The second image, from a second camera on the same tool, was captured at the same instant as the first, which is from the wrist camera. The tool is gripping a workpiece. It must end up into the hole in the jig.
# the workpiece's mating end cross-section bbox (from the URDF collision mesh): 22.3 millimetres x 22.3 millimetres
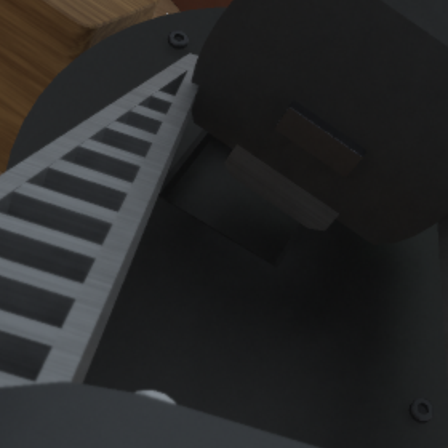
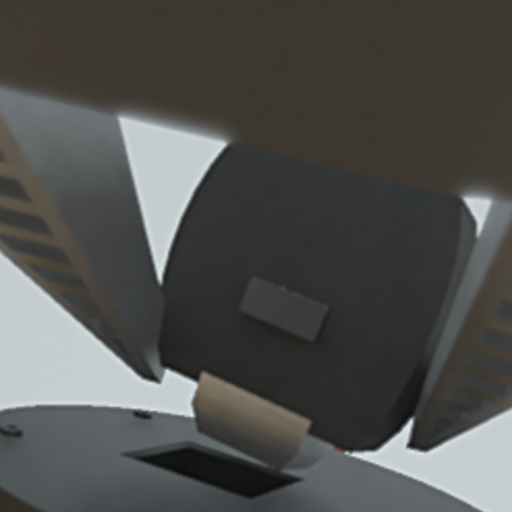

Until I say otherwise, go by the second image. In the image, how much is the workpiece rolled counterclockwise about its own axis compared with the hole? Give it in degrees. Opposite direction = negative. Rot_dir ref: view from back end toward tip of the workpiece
2

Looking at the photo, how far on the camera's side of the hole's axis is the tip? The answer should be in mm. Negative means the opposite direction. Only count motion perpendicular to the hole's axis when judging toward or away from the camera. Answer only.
-0.4

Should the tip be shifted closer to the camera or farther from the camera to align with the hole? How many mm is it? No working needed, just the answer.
closer, 0.4 mm

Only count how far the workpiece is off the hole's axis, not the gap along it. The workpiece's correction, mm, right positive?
-6.5 mm

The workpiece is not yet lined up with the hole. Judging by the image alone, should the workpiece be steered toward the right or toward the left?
Toward the left

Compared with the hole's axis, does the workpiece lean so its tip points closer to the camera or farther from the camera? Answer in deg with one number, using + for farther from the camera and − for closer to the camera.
-2

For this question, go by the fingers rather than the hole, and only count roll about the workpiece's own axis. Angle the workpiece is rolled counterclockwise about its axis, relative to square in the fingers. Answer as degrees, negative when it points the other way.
-13

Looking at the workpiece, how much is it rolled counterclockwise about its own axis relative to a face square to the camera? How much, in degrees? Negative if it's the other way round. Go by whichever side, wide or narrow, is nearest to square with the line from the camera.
-19

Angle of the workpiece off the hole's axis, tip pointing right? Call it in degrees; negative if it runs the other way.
-9

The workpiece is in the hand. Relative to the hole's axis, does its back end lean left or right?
right
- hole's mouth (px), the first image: (249, 181)
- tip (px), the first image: (287, 172)
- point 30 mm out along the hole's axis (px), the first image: (289, 87)
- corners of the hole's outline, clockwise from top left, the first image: (225, 108), (332, 171), (275, 261), (159, 192)
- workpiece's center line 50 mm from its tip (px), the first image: (414, 5)
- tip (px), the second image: (255, 450)
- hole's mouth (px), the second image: (216, 467)
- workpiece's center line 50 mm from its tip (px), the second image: (359, 197)
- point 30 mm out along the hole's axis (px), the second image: (251, 312)
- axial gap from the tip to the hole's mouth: 4.8 mm
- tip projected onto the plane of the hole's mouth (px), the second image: (249, 474)
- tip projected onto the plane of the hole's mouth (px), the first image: (281, 186)

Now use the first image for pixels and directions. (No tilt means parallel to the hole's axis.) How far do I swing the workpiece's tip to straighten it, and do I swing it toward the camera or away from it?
5°, away from the camera
